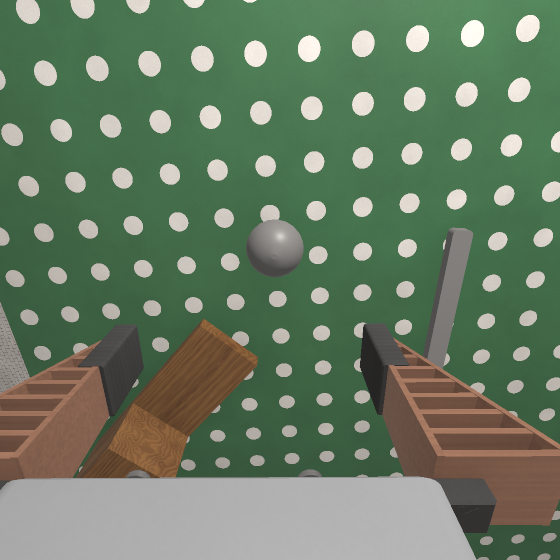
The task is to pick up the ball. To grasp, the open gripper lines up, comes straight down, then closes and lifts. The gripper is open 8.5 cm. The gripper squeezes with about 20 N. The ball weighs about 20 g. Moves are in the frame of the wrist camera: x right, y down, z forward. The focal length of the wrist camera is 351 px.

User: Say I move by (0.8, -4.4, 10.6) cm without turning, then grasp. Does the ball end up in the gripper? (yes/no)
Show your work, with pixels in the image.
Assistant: Open fingertips: (214, 253) and (337, 252)
Their height above the table: 2.4 cm
Way in: clear.
The fingers overlap it by 1.6 cm from their tips.
Width at the pads: 3.7 cm
Once gripped, the pads press on it about 10° from head-on.
Weight: about 20 g
Center of mass: (274, 248), 0.2 cm horizontally from the middle of where it's gripped
The pads can hold that.
Answer: yes
